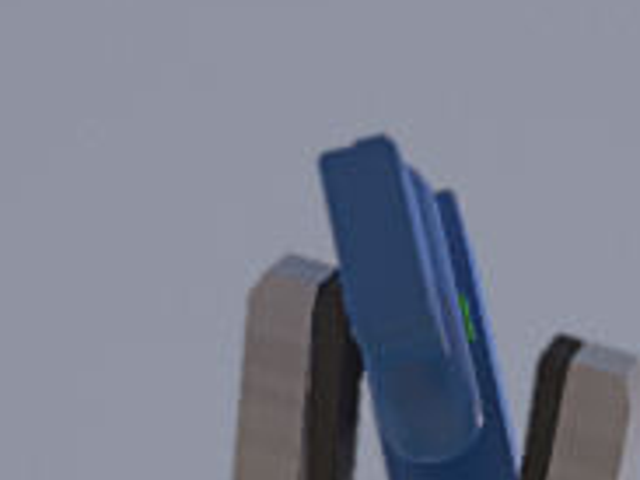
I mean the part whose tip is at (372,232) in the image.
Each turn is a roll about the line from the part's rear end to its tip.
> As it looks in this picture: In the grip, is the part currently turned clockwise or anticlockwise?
anticlockwise
